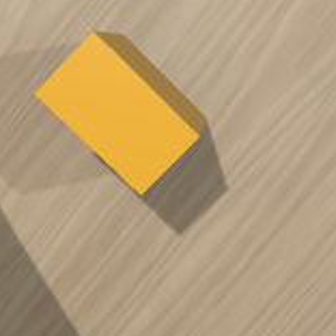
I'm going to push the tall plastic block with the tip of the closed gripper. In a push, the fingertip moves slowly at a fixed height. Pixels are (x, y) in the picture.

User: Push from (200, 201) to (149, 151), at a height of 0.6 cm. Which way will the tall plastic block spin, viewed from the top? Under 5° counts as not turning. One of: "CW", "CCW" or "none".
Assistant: CW
